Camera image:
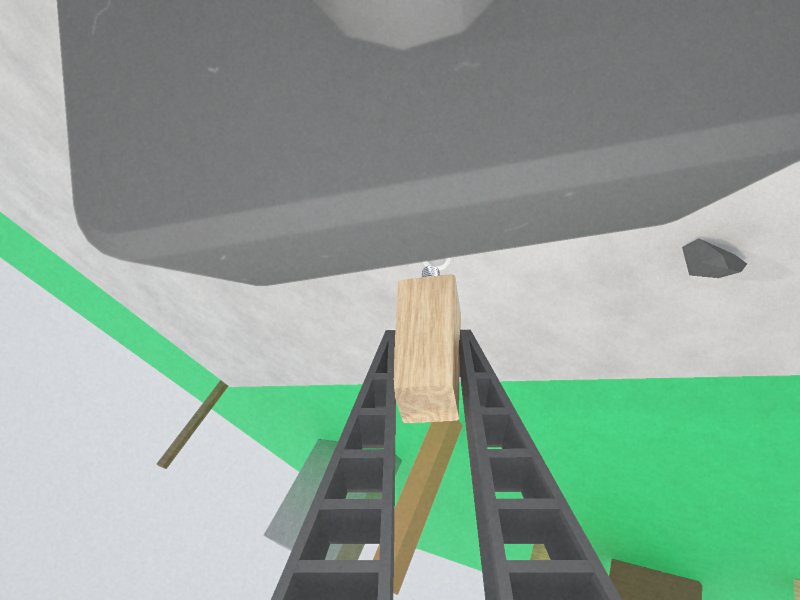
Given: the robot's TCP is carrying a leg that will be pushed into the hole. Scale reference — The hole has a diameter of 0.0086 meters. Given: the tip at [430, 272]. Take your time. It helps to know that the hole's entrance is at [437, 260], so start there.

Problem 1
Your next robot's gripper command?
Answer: Swing the leg's rear end 4 degrees right and 2 degrees away from the camera, pivoting on its tip. Move the leg 3.2 mm right and 2.4 mm away from the camera. Then push it straight in.
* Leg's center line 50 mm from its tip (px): [428, 359]
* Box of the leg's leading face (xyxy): [421, 265, 439, 279]
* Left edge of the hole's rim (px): [427, 261]
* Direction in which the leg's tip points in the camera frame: [0.07, -0.65, 0.76]
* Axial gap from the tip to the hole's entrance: 11.1 mm
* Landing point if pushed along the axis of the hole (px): [429, 256]
